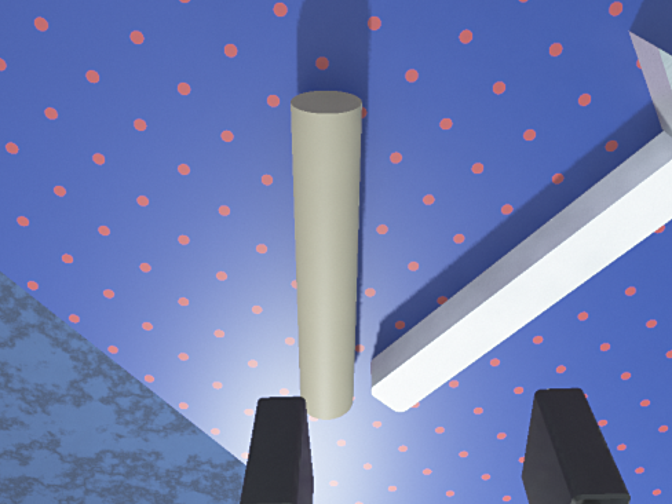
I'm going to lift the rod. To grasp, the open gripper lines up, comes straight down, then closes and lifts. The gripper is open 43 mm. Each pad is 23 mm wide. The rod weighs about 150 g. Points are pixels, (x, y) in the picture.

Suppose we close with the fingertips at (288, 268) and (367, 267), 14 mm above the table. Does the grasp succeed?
Yes.
